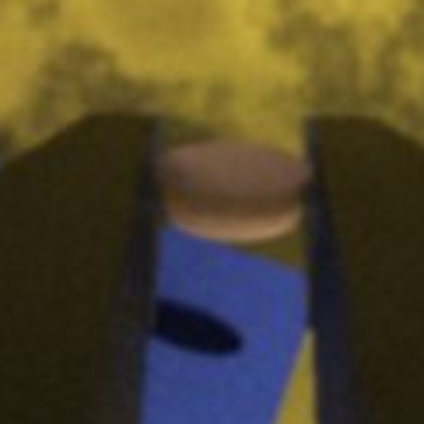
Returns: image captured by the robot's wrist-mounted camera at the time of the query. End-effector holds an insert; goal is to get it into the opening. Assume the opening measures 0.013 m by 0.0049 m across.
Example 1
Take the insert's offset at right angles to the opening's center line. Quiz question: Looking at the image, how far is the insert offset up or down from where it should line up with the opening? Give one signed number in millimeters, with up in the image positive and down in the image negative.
+10 mm
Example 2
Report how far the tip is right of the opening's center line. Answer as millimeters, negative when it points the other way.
+5
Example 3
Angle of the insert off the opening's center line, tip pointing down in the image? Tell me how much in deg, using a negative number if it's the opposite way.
0
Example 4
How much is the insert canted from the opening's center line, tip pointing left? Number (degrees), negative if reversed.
0
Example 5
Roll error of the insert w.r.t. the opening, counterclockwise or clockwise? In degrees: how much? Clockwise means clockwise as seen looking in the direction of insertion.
Counterclockwise, 19 degrees
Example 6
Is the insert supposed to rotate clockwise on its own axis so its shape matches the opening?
Yes
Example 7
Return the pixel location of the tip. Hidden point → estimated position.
[232, 217]
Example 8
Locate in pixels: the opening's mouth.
[183, 325]
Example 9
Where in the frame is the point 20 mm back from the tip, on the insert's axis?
[232, 192]
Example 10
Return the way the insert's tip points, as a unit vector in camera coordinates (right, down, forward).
[0.01, 0.17, 0.99]
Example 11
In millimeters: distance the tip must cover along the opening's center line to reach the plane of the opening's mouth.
Can't tell exactly when looking along the axis: probably 4 to 23 mm. A side view would help.
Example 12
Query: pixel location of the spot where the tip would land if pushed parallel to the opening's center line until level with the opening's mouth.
[232, 224]
